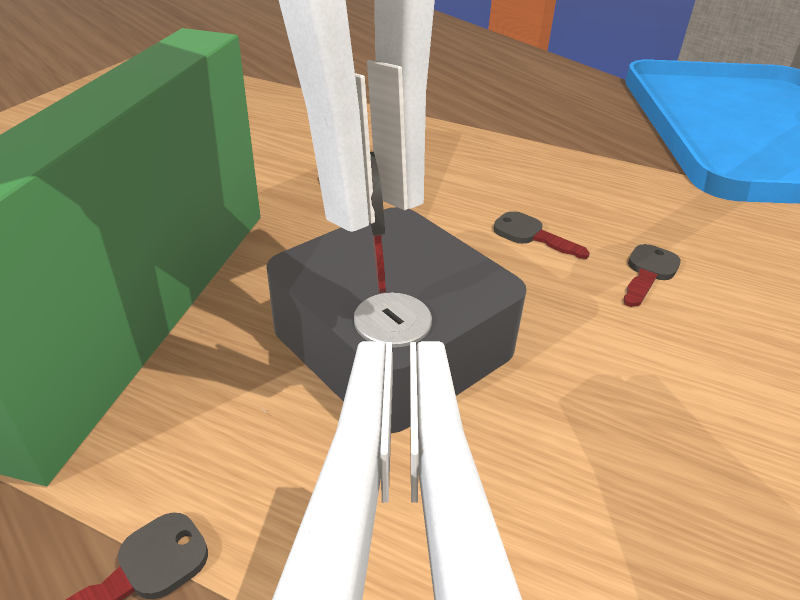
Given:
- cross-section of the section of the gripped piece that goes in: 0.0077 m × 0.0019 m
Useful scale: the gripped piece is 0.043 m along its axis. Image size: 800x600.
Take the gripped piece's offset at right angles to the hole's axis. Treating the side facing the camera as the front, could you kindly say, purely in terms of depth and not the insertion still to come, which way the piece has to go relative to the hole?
Toward the front
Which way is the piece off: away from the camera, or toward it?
away
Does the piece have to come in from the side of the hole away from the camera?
Yes
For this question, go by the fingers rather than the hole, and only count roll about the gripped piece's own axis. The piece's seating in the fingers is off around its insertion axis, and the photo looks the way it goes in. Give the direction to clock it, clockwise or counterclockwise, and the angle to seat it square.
counterclockwise, 32°
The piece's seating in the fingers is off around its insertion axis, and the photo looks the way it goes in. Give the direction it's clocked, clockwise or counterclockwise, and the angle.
clockwise, 32°
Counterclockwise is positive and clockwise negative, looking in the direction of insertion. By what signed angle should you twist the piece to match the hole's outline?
+32°
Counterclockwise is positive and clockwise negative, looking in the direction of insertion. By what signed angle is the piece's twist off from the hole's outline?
-32°
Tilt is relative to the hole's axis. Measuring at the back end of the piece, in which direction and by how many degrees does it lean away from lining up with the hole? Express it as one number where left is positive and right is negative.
+4°
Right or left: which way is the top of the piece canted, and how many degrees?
Left, 4 degrees
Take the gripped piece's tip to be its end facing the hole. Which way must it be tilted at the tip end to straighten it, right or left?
left
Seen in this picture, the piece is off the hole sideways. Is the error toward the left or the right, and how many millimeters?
Toward the left, 3 mm
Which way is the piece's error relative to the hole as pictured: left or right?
Left
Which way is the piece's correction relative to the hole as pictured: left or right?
Right
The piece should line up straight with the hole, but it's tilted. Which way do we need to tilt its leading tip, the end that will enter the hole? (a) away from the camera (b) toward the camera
b
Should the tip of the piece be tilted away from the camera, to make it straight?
No
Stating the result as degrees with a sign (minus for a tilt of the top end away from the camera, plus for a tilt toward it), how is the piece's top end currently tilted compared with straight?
+4°
